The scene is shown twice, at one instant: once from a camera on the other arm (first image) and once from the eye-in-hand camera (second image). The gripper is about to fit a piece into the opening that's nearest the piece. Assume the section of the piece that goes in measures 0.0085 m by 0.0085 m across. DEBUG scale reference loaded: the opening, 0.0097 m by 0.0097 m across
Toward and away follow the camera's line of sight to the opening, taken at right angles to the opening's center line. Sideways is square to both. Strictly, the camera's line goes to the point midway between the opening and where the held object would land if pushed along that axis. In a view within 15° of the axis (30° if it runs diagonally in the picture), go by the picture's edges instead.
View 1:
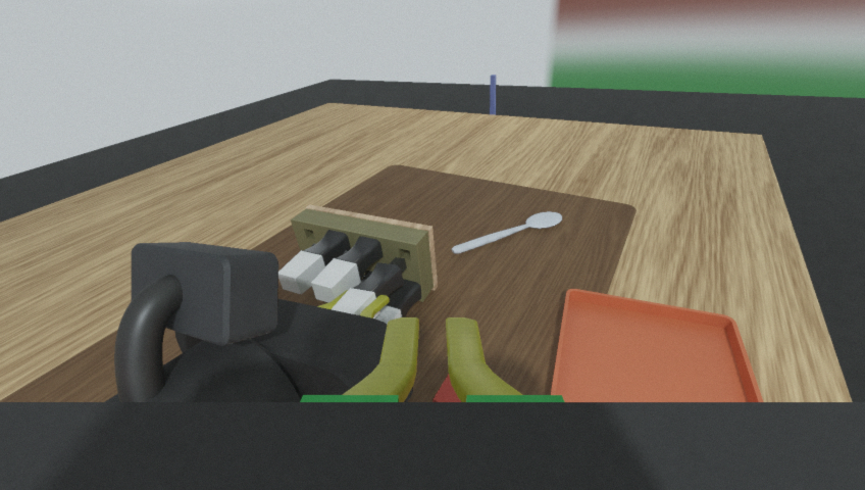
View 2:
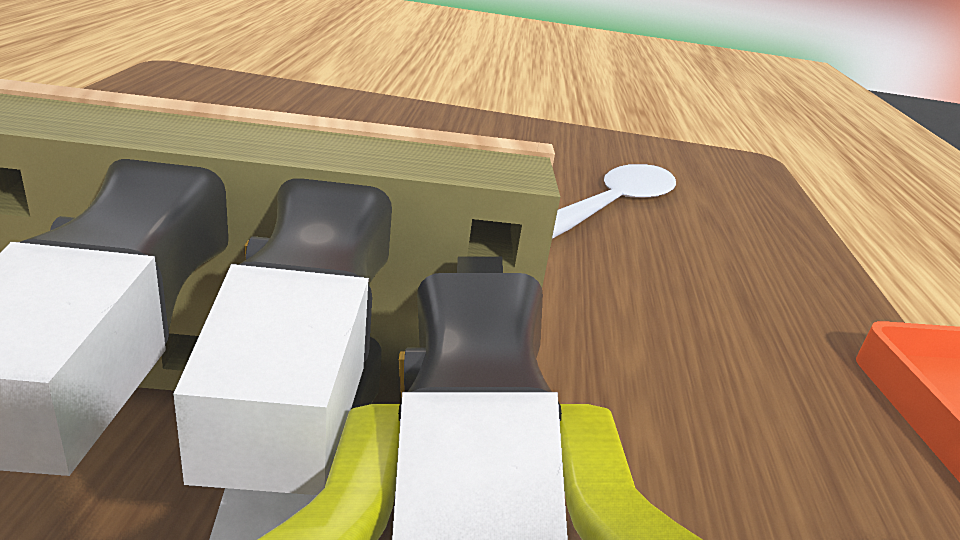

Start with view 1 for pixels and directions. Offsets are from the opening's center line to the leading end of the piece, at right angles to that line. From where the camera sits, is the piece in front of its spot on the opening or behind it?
behind
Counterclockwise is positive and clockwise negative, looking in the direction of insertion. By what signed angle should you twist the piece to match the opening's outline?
-7°
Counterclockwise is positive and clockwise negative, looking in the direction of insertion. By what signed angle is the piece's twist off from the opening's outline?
+7°
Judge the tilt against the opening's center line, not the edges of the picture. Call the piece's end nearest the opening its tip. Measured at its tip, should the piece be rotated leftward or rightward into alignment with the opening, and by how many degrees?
Leftward, 2°
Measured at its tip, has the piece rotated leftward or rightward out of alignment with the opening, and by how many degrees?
Rightward, 2°
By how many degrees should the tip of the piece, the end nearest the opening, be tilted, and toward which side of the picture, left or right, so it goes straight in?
2° to the left
